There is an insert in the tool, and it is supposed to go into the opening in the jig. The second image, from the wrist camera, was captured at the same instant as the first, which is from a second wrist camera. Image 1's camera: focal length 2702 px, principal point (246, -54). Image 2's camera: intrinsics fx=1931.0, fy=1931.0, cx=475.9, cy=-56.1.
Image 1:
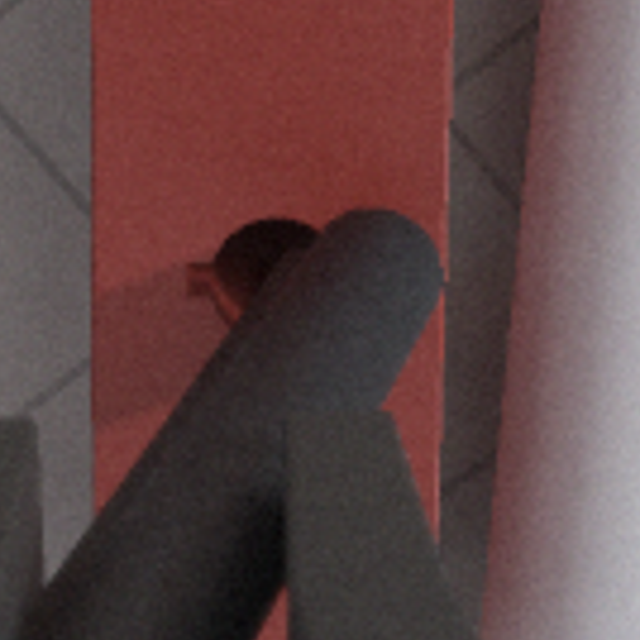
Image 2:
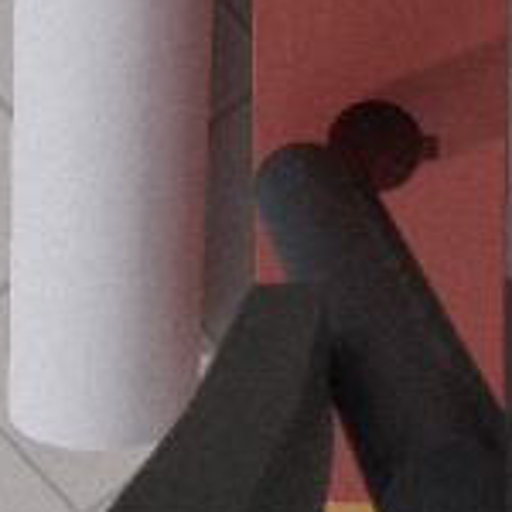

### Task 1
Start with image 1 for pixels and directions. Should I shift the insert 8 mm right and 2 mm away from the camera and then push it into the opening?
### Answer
Not yet. That move goes the wrong way. Tilt the insert's back end 15° right, pivoting on its tip. Roll it 2° clockwise, as seen from its back end. Shift the insert 8 mm left and 2 mm away from the camera. Then slide it straight in.

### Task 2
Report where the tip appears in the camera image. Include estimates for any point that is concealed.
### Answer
(376, 271)

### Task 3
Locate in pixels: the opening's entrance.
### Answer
(276, 282)

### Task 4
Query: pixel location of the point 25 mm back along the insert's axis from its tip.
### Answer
(293, 406)

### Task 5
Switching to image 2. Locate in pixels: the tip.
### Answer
(301, 187)

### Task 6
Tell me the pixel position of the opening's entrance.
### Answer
(374, 146)

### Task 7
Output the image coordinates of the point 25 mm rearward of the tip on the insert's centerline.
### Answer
(343, 278)

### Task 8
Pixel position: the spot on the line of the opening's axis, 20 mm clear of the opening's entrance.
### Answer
(361, 214)

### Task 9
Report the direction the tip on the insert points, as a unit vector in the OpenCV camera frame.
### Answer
[-0.24, -0.22, 0.95]

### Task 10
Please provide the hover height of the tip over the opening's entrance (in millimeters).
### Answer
5

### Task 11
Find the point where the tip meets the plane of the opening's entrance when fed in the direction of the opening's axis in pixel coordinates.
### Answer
(305, 171)

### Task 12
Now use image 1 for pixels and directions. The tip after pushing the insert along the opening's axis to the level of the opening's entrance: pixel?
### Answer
(374, 248)
